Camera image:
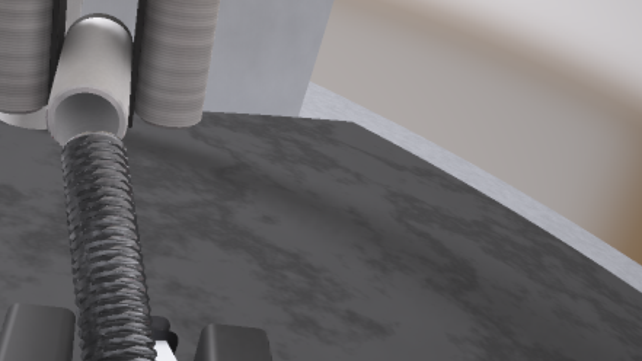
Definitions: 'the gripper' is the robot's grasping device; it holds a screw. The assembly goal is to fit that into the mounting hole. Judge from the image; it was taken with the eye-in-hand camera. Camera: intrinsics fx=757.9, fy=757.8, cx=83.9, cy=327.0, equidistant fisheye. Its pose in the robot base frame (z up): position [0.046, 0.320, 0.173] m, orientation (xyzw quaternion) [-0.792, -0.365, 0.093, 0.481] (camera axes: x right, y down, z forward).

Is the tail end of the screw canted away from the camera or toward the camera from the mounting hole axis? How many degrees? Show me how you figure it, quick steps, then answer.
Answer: Tip at [93, 150]
30 mm back along its center line: [115, 330]
If it were straight, that would be at [74, 284]
The difference has a component of 51.5 px away from the camera
At about 5.73 px/mm, that's 51.5 / 5.73 = 9.0 mm
Its tail end leans asin(9.0 / 30) = 17° that way, so its tip points toward the camera
Answer: 17° away

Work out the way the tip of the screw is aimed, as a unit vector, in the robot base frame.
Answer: [-0.72, 0.48, 0.50]

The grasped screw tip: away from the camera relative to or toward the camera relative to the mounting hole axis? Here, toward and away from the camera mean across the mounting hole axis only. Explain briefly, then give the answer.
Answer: Tip at [93, 150], mounting hole at [86, 121]
Gap along the axis ≈ 10.0 mm
Pushed straight in, it lands at [97, 117]
Its miss has a component of 5.9 px toward the camera
Scale that way ≈ 5.3 px/mm
Offset = 5.9 / 5.3 = 1.1 mm
Answer: Toward

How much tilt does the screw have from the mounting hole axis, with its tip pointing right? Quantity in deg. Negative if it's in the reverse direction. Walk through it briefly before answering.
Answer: Tip at [93, 150]
30 mm back along its center line: [115, 330]
If it were straight, that would be at [74, 284]
The difference has a component of 49.7 px right
At about 7.99 px/mm, that's 49.7 / 7.99 = 6.2 mm
Its tail end leans asin(6.2 / 30) = 12° that way, so its tip points left
Answer: -12

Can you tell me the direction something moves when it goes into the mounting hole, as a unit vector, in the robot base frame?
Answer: [-0.64, 0.73, 0.25]

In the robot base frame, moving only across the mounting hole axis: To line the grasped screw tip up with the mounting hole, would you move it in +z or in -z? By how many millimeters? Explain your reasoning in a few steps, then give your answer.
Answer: Move right ≈ -1.7 mm, along [0.76, 0.64, 0.07]
Move away from the camera ≈ 1.1 mm, along [-0.11, 0.23, -0.97]
z: -1.7 × 0.07 + 1.1 × -0.97 = -1.2 mm
Answer: 1.2 mm -z

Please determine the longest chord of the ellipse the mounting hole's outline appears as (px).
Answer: 66

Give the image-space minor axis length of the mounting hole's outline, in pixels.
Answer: 56

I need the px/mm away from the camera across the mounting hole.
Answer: 5.3

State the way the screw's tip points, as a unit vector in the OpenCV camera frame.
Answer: [-0.09, -0.90, 0.43]

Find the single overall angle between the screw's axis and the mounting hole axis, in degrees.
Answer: 21
